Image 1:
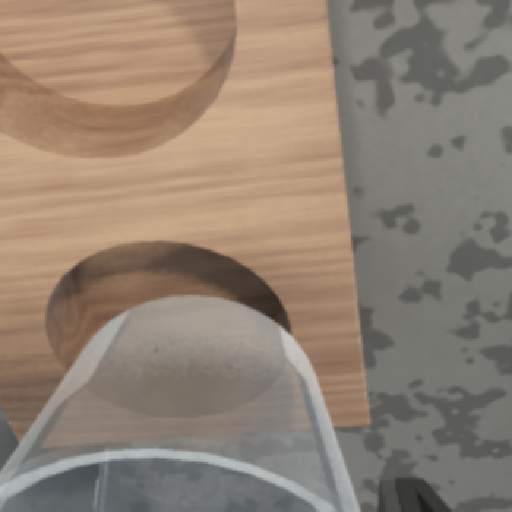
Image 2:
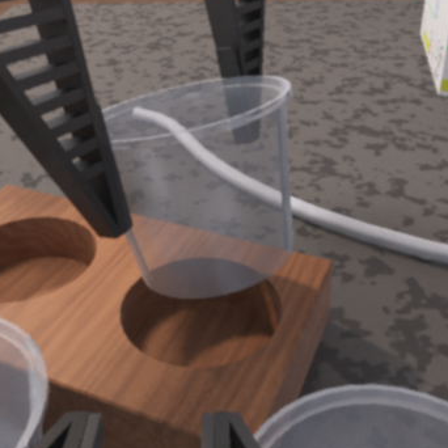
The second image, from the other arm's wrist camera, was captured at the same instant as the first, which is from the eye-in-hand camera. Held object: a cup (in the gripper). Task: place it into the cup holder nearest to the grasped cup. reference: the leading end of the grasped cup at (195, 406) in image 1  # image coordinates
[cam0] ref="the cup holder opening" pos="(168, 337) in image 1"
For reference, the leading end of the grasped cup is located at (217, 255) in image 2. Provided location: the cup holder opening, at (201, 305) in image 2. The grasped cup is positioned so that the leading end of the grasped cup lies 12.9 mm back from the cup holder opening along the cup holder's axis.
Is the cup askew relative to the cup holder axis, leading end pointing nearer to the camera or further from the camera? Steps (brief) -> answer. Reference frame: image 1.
If it were straight, the cup would be seen about 51° from end-on
It's seen about 37° from end-on
Its back end leans 51 - 37 = 14° nearer to the camera, so its leading end points further from the camera
Answer: further
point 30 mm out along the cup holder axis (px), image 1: (138, 500)
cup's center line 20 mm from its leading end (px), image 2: (200, 184)
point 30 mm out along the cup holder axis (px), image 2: (197, 207)
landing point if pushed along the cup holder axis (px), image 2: (218, 295)
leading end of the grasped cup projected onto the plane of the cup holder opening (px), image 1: (203, 344)
